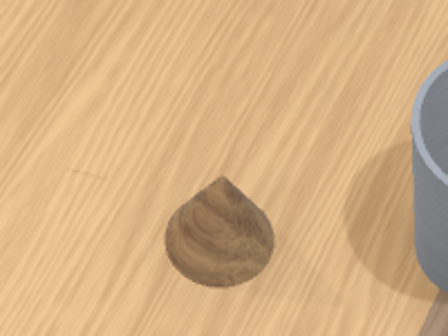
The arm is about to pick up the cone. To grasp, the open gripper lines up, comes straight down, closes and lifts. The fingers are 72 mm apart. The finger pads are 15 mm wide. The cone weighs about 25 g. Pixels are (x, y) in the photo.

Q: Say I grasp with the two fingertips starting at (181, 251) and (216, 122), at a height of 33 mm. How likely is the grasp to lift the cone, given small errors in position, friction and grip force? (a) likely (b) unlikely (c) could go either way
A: c
